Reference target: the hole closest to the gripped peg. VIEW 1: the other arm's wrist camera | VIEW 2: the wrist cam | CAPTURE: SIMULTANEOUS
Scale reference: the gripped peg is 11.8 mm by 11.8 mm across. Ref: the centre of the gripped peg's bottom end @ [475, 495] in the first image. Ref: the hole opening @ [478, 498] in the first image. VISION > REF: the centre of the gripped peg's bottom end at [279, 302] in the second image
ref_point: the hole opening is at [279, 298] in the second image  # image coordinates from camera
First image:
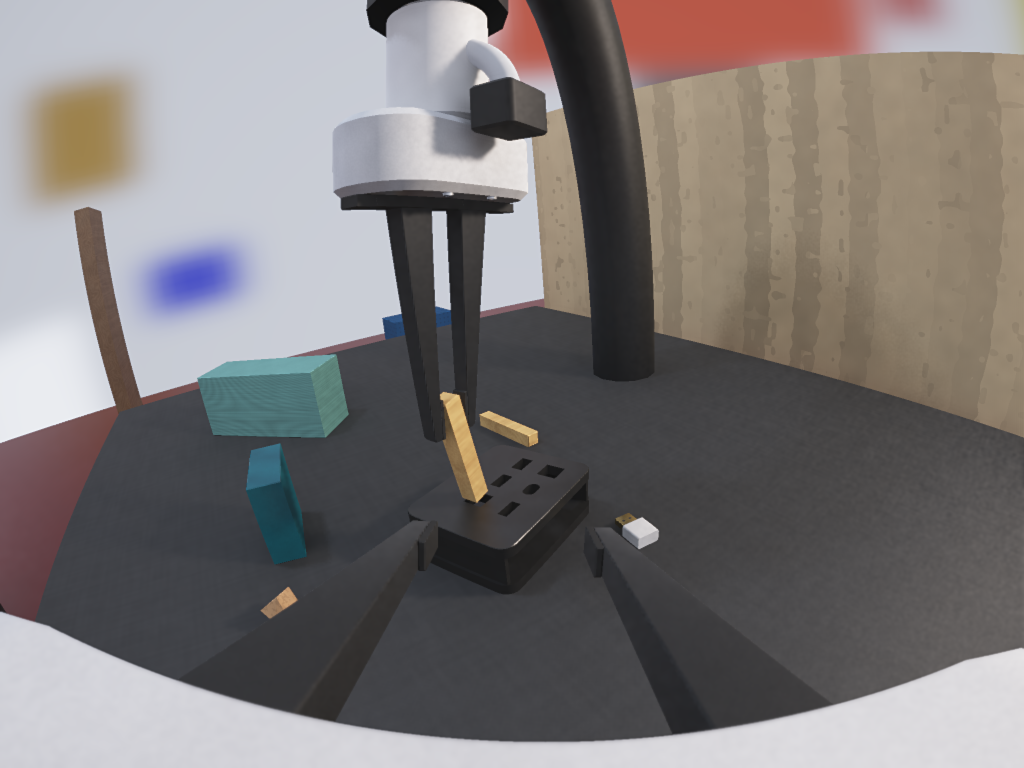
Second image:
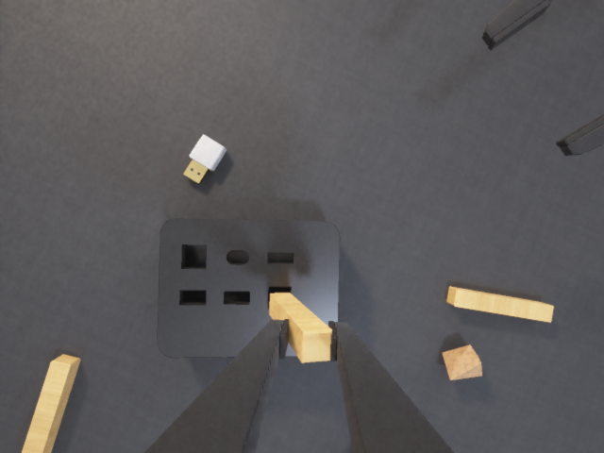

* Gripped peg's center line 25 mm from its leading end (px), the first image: [465, 465]
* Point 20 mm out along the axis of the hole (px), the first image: [474, 472]
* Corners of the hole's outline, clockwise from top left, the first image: [464, 501], [476, 491], [492, 496], [480, 506]
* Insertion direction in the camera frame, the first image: [0.08, 0.94, 0.34]
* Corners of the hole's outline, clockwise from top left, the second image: [269, 287], [290, 287], [290, 308], [268, 308]
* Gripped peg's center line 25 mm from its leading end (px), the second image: [289, 314]
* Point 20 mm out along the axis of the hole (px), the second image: [279, 306]
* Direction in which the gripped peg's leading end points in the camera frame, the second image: [-0.28, 0.00, 0.96]
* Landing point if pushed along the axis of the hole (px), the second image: [279, 302]
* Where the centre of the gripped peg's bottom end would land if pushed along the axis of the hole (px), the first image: [475, 497]
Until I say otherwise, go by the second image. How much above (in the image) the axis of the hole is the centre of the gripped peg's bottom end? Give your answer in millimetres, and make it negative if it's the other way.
-2
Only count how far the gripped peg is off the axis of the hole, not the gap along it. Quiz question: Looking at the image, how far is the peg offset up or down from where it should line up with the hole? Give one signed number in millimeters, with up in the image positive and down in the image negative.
-2 mm
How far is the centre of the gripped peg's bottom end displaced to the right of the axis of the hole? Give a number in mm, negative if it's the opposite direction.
0
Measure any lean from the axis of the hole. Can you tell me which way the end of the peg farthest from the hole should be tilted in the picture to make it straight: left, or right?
Left
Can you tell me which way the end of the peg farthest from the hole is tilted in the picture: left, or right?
Right
